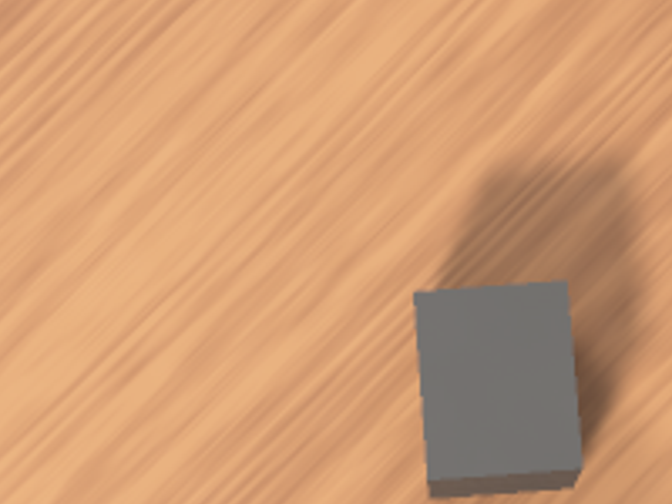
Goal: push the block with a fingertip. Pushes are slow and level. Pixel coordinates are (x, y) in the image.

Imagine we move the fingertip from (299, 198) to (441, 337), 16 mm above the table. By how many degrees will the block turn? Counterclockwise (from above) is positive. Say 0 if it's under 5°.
0
